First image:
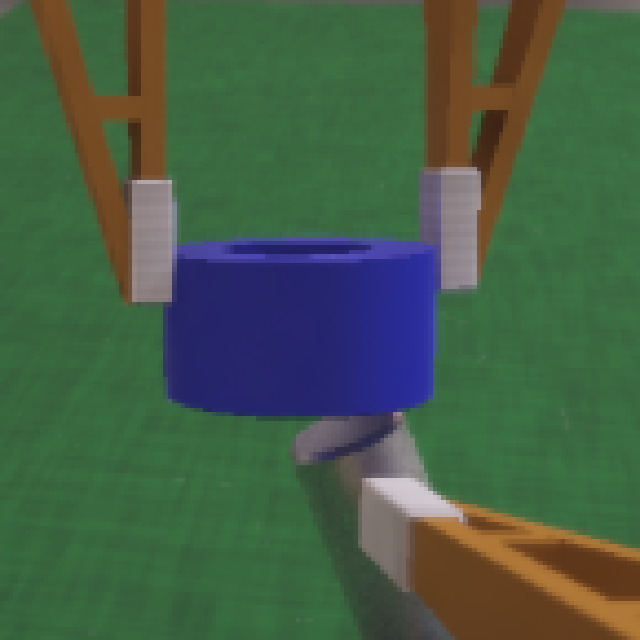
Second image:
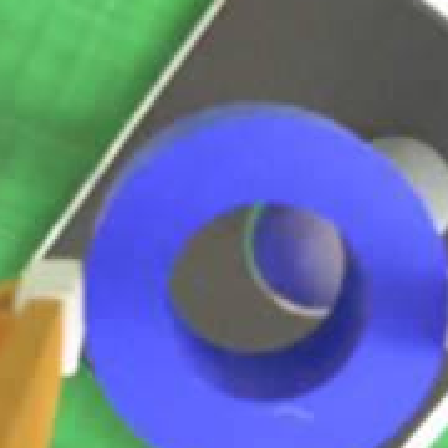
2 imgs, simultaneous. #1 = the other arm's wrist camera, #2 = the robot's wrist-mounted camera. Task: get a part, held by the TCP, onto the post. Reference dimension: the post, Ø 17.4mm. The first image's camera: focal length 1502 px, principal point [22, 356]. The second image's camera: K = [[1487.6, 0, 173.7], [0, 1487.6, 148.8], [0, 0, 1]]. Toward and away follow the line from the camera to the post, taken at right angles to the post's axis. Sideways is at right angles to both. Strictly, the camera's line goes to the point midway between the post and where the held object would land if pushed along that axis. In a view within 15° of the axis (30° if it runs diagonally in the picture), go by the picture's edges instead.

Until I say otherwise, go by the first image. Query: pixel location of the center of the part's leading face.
[296, 393]
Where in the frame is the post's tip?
[342, 427]
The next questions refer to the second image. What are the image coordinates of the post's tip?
[311, 246]
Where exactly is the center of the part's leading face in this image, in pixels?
[253, 264]
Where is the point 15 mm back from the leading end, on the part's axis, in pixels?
[262, 291]
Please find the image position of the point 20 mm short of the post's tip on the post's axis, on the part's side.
[261, 276]
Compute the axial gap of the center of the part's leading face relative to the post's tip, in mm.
8.0
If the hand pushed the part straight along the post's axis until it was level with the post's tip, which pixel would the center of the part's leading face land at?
[273, 252]
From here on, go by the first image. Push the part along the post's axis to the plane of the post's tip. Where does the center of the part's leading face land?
[316, 442]
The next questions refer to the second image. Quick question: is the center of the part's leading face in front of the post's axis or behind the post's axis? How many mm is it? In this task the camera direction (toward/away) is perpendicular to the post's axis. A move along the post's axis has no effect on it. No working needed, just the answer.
4.6 mm behind
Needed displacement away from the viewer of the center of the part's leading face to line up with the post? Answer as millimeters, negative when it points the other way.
-4.6
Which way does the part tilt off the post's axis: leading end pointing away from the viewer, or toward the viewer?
Away
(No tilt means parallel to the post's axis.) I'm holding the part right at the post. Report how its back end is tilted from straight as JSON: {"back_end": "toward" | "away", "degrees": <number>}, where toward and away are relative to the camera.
{"back_end": "toward", "degrees": 18}
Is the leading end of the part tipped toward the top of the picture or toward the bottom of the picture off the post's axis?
Up
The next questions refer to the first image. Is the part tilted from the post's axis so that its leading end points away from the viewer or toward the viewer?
Toward
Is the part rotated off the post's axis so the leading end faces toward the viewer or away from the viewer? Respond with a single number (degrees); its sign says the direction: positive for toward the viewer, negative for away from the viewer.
5
